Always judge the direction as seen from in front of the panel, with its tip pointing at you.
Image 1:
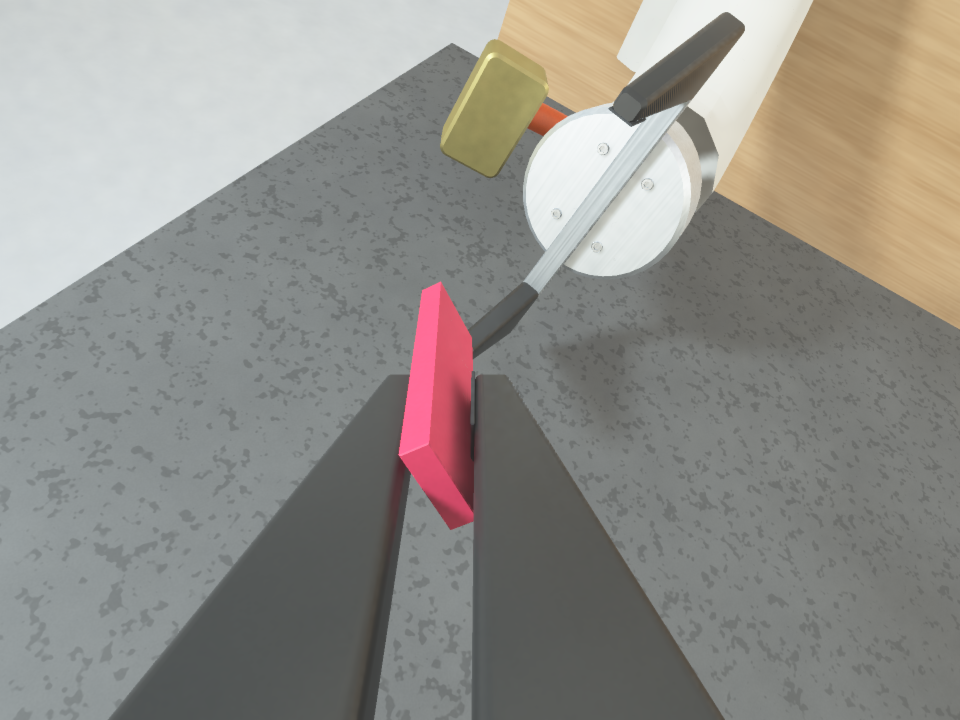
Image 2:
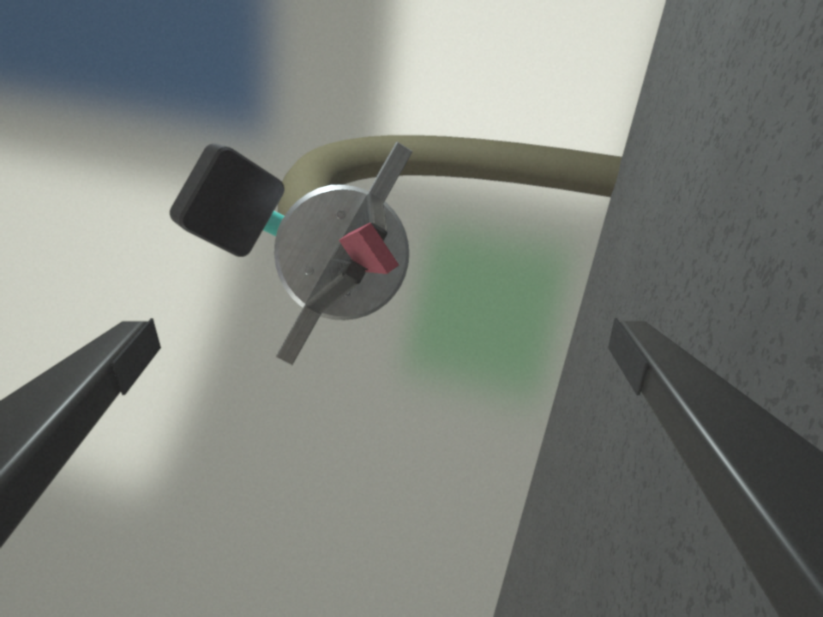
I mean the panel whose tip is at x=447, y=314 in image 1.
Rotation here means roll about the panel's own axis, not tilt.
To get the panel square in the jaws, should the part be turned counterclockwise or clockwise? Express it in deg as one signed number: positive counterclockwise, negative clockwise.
26
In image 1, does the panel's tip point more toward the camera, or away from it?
away
